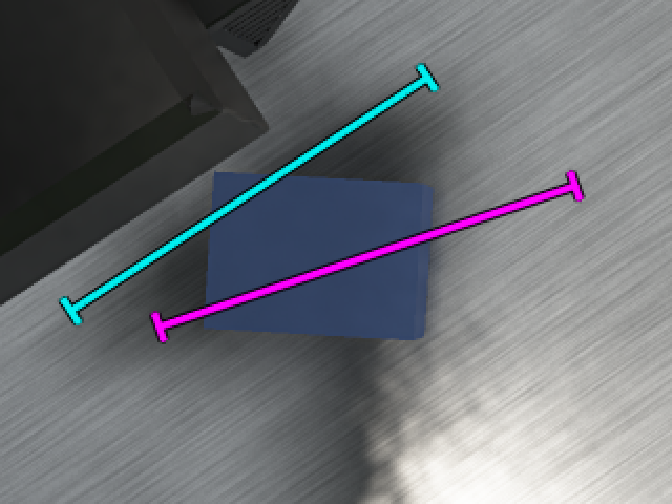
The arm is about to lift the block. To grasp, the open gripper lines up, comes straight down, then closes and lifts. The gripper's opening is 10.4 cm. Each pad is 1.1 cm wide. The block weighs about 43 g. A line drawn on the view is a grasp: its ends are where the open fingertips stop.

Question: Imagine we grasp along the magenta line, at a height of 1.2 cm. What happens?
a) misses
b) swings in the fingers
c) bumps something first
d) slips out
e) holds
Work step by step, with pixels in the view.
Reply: Open fingertips: (159, 327) and (575, 185)
Way in: clear.
The fingers overlap it by 1.6 cm from their tips.
Width at the pads: 5.3 cm
Once gripped, the pads press on it about 10° from head-on.
Weight: about 43 g
Center of mass: (321, 256), 0.5 cm horizontally from the middle of where it's gripped
The pads can hold that.
Answer: e
